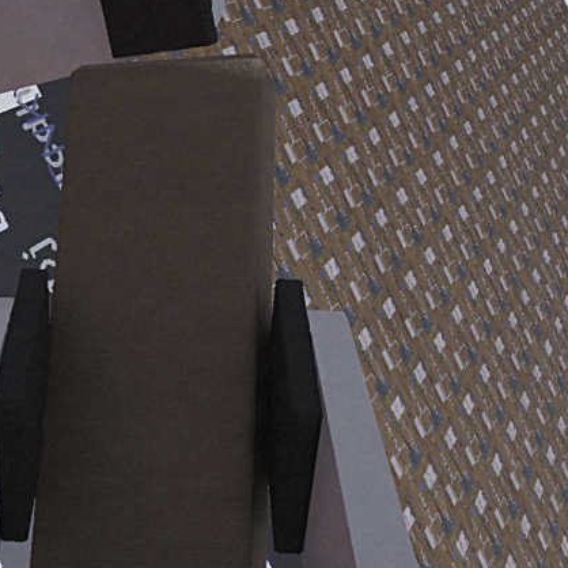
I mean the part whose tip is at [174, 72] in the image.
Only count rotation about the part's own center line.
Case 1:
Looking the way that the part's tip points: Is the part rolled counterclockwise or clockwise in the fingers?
counterclockwise

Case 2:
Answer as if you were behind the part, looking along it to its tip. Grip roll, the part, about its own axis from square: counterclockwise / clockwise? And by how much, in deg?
counterclockwise, 16 deg

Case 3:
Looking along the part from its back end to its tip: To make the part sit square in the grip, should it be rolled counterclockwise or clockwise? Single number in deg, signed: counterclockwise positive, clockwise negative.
-16

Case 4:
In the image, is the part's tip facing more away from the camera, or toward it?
away
